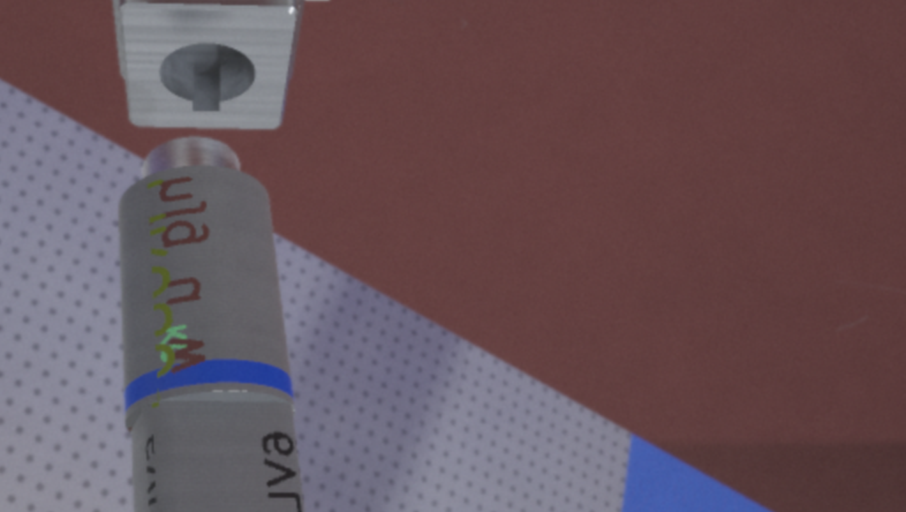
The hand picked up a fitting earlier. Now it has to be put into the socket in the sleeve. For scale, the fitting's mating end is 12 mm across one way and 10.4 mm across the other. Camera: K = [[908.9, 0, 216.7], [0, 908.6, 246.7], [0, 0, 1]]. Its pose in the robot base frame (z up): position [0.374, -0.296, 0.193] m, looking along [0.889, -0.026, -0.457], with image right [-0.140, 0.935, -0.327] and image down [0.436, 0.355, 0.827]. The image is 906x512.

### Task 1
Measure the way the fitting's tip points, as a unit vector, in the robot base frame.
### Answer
[0.05, -0.40, -0.92]
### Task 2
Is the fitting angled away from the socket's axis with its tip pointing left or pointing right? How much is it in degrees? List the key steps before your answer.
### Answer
Tip at (190, 163)
30 mm back along its center line: (211, 435)
If it were straight, that would be at (184, 439)
The difference has a component of 27.2 px right
At about 10.83 px/mm, that's 27.2 / 10.83 = 2.5 mm
Its rear end leans asin(2.5 / 30) = 5° that way, so its tip points left
Answer: 5° left
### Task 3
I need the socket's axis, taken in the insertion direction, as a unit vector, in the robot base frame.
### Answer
[0.01, -0.32, -0.95]
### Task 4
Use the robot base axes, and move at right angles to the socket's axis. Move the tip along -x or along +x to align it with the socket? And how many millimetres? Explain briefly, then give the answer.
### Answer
Move right ≈ 1.7 mm, along [-0.11, 0.94, -0.32]
Move to the far side ≈ 0.0 mm, along [0.99, 0.11, -0.03]
x: 1.7 × -0.11 + 0.0 × 0.99 = -0.2 mm
Answer: 0.2 mm -x
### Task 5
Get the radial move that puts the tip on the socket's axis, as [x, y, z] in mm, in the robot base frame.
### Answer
[-0.2, 1.6, -0.5]
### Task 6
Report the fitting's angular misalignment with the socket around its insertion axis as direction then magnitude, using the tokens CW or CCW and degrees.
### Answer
CW 14
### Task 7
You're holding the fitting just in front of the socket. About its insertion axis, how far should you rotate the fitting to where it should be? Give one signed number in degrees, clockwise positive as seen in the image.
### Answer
-14°
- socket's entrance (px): (207, 74)
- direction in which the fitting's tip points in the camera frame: [-0.08, -0.88, 0.47]
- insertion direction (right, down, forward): [0.01, -0.89, 0.45]
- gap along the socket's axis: 12.0 mm
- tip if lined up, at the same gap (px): (206, 164)
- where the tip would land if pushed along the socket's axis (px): (192, 74)
